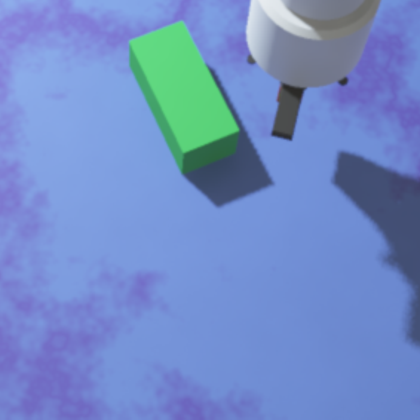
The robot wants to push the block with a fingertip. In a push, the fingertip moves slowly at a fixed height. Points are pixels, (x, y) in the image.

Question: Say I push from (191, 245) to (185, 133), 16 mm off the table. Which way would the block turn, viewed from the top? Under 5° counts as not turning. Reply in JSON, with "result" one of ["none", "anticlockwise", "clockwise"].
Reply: {"result": "none"}
